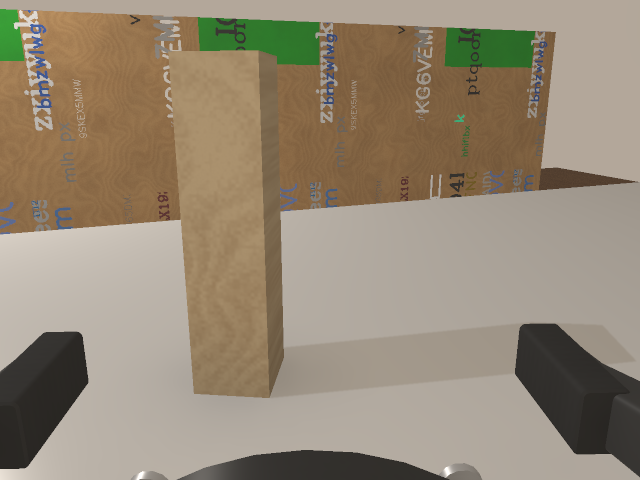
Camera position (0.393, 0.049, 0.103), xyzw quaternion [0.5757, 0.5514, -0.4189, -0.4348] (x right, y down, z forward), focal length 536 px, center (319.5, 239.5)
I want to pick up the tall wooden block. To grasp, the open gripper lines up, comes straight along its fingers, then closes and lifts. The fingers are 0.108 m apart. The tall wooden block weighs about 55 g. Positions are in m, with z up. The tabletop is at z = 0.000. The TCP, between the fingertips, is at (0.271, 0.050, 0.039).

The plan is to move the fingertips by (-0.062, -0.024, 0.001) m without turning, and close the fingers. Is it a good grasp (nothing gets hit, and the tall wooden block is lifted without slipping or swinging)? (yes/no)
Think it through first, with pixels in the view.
Open fingertips: (83, 274) and (384, 269)
Their height above the table: 0.040 m
Way in: clear.
The fingers overlap it by 0.019 m from their tips.
Width at the pads: 0.029 m
Once gripped, the pads press on it head-on.
Weight: about 55 g
Center of mass: (234, 227)
The pads can hold that.
Answer: yes

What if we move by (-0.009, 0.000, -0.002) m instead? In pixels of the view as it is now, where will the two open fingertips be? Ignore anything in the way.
(100, 346) and (502, 338)

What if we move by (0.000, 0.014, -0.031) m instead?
(155, 463) and (556, 453)
